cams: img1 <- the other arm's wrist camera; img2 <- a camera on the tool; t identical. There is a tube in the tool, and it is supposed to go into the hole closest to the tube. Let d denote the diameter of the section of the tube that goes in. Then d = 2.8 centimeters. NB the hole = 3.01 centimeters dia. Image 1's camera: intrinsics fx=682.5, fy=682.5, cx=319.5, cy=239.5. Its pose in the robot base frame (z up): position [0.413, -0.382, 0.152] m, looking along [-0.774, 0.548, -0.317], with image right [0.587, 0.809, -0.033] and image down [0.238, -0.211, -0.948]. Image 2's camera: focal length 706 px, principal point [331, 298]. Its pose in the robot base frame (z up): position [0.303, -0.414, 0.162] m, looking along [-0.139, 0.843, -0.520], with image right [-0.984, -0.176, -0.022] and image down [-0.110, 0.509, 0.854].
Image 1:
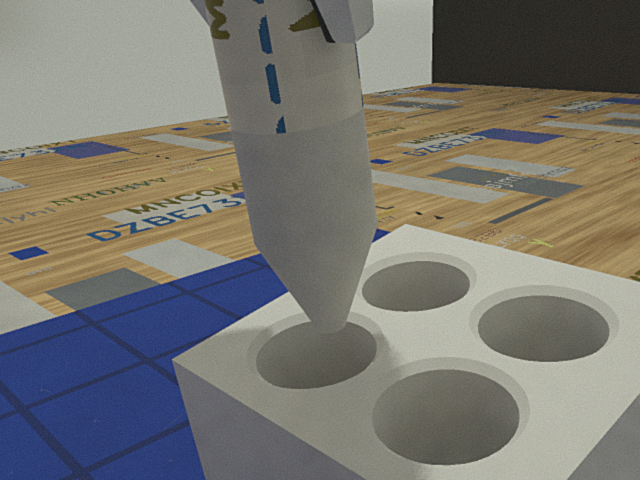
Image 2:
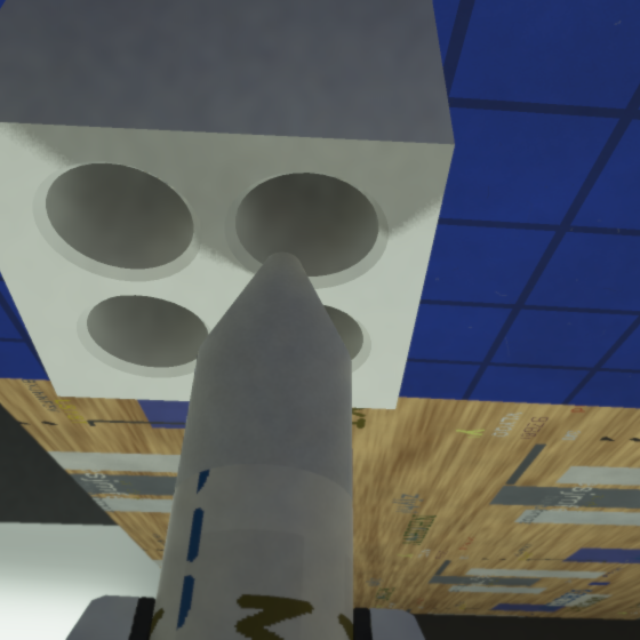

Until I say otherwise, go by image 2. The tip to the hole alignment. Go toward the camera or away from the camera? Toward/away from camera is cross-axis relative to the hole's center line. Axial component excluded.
toward
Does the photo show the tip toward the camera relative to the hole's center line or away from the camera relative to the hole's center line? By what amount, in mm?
2 mm away
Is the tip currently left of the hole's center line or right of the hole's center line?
left
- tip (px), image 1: [330, 325]
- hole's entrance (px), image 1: [314, 345]
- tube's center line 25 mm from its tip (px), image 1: [315, 230]
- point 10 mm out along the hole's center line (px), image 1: [308, 310]
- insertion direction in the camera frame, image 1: [0.14, 0.90, 0.41]
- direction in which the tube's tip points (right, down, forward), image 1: [0.14, 0.90, 0.41]
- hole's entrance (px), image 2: [306, 235]
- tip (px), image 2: [283, 263]
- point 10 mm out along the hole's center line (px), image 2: [304, 270]
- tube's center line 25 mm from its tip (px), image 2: [275, 364]
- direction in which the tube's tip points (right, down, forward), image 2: [0.01, -0.76, 0.65]
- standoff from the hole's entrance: 6 mm
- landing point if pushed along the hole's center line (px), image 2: [284, 242]
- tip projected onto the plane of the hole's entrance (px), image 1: [334, 347]
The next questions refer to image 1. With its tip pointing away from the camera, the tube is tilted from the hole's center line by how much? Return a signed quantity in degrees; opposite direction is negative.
0
